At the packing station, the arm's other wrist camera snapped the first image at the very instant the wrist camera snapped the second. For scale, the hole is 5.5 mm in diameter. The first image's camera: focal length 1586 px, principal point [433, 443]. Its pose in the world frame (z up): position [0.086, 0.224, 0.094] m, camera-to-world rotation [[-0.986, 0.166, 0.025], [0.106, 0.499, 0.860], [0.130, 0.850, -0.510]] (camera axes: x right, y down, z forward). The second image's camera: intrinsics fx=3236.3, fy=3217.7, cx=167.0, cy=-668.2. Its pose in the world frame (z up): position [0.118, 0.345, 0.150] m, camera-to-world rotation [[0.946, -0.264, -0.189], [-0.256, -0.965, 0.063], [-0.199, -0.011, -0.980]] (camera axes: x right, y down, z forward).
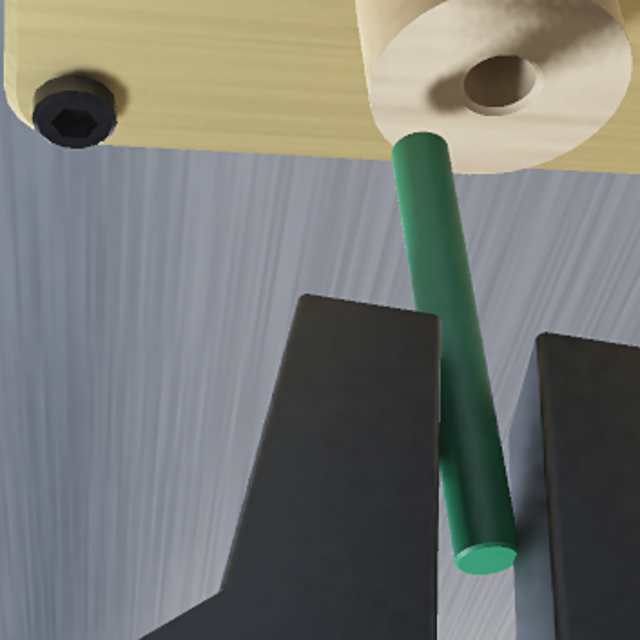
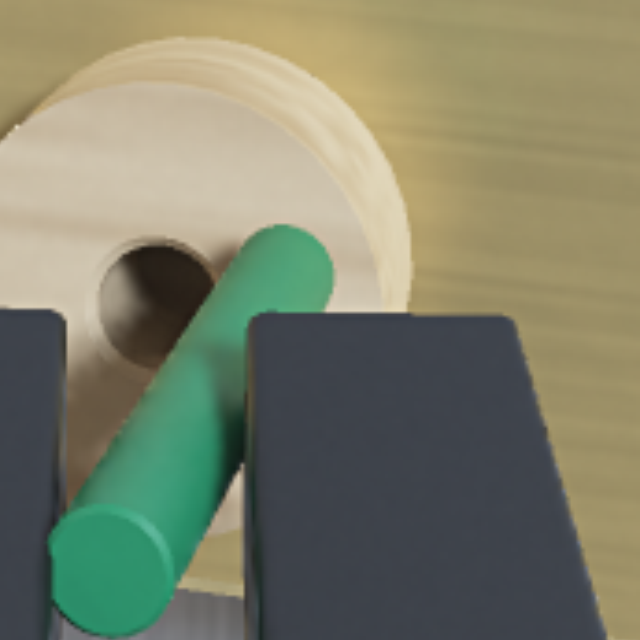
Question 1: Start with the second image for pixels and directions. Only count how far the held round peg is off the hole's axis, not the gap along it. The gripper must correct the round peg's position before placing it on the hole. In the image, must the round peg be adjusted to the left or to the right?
To the left
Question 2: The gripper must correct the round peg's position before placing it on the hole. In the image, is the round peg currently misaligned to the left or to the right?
To the right
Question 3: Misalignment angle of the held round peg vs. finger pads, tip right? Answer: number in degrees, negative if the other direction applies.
12
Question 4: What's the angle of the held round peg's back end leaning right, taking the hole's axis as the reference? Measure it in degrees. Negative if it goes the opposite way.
0
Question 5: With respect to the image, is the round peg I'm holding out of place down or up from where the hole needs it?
up
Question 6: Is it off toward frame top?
Yes
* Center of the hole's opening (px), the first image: [501, 86]
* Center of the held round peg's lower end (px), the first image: [419, 149]
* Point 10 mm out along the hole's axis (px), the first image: [522, 189]
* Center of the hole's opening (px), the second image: [156, 310]
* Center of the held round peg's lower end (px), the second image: [285, 273]
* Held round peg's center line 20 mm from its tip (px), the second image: [194, 426]
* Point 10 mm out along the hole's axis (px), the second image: [106, 381]
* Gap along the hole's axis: 3.6 mm
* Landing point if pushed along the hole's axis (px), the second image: [298, 250]
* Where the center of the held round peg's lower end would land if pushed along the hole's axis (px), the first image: [413, 112]
